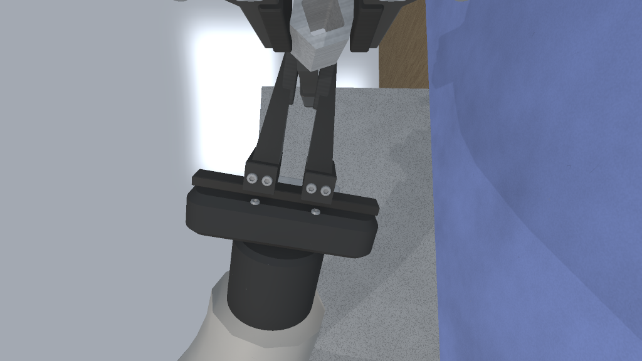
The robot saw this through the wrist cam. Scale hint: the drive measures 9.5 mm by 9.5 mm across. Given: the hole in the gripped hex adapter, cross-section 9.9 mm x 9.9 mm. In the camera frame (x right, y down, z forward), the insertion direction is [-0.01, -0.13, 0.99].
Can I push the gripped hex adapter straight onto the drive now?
No. Swing the gripped hex adapter's back end 4° to the left, pivoting on its leading end. Twist it 18° clockwise, as seen from its back end. Shift the gripped hex adapter 3.7 mm to the left. Then push it straight on.
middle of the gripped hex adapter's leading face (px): (315, 45)
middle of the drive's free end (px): (307, 59)
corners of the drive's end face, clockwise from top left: (296, 48), (318, 48), (318, 71), (297, 70)
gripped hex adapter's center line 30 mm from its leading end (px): (323, 13)
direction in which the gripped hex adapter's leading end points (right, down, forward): [-0.08, -0.12, 0.99]

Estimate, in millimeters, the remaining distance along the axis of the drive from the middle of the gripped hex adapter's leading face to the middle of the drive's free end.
Hard to tell when looking along the axis: roughly 11 to 28 mm. A look from the side would settle it.
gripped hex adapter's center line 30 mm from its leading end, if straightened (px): (315, 14)
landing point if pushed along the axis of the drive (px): (316, 60)
